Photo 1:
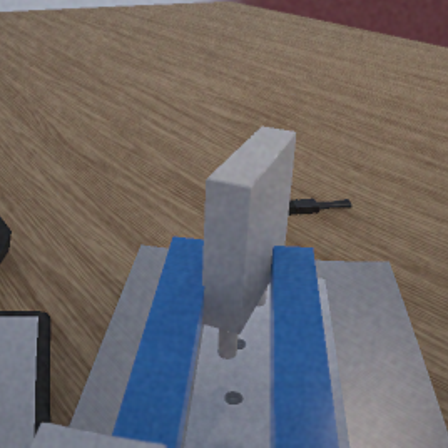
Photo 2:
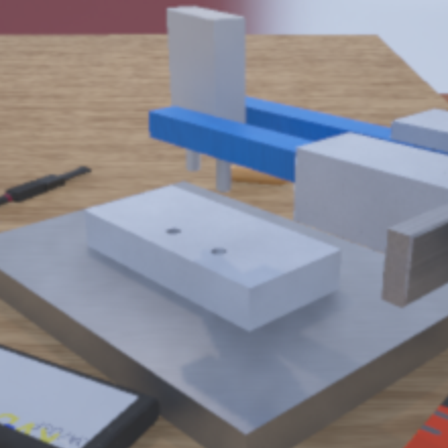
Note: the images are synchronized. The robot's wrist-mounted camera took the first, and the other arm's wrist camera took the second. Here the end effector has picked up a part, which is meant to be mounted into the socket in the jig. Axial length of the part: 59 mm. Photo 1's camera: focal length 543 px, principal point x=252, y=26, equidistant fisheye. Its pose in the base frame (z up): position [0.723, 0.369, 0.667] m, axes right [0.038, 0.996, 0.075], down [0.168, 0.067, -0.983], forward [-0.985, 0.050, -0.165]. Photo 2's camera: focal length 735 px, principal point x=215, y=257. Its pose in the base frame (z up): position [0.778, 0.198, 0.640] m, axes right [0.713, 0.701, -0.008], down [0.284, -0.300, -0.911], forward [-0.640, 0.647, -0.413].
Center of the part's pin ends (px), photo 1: x=243, y=327
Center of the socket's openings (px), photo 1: x=235, y=369
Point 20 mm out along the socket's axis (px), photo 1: x=239, y=328
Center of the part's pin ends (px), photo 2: x=208, y=179
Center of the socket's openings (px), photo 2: x=195, y=241
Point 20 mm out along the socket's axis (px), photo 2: x=194, y=192
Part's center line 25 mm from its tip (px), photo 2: x=206, y=112
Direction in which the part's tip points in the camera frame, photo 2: [0.02, 0.91, 0.41]
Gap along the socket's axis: 26 mm
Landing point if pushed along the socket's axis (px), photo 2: x=208, y=245
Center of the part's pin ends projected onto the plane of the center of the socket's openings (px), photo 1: x=237, y=383
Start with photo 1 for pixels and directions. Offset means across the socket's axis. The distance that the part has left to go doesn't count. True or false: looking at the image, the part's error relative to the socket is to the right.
True
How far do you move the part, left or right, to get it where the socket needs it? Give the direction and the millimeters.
1 mm left
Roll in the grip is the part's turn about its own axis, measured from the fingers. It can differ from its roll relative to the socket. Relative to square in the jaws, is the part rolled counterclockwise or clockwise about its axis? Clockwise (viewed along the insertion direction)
Clockwise
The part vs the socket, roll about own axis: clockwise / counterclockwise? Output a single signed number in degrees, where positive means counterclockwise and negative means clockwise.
-17
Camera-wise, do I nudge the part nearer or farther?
farther
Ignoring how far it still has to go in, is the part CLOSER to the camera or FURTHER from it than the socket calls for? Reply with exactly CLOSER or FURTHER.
CLOSER
